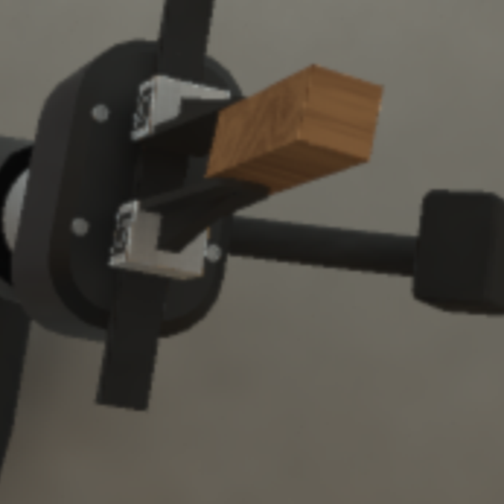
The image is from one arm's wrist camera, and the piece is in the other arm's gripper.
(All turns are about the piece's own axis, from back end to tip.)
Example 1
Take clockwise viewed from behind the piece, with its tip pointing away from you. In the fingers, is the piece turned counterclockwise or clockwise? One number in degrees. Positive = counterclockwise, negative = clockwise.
4
